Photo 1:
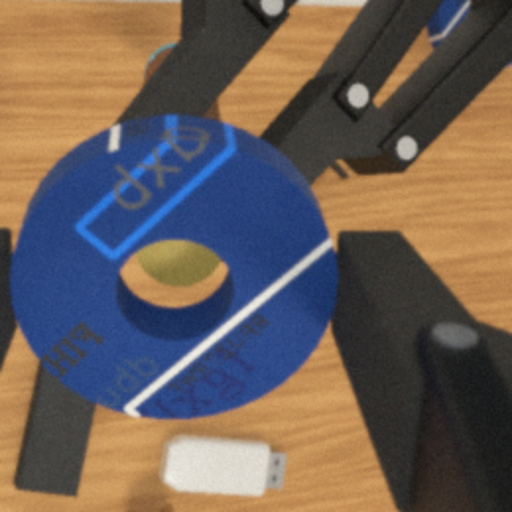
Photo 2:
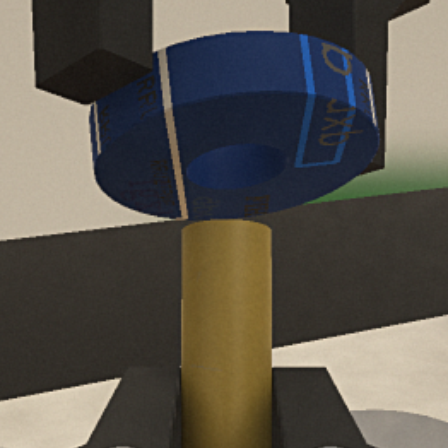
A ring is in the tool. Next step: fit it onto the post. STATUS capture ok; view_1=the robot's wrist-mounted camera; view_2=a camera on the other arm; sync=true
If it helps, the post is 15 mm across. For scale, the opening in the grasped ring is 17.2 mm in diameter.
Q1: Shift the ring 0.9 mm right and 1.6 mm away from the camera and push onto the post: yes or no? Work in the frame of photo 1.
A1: No. Tilt the ring's tail end 8° towards the camera, pivoting on its leading end. Then make that move, and push it straight on.
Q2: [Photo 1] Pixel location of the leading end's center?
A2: (173, 260)
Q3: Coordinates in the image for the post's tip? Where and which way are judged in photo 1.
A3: (179, 245)
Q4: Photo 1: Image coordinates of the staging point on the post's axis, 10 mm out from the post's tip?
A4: (179, 268)
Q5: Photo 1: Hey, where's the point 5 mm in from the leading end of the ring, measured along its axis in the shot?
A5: (174, 276)
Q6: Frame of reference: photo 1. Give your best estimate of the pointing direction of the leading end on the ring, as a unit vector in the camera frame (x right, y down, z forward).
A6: [-0.03, -0.49, 0.87]
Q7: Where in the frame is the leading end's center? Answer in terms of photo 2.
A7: (237, 167)
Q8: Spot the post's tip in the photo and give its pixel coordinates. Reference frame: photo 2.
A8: (226, 231)
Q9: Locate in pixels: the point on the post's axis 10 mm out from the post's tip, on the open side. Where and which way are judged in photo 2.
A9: (226, 173)
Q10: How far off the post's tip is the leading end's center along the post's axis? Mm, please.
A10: 10.7 mm
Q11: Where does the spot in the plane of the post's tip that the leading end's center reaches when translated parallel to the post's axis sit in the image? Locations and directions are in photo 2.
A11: (237, 230)
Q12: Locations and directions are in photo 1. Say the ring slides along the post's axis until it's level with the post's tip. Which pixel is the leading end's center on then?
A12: (174, 236)
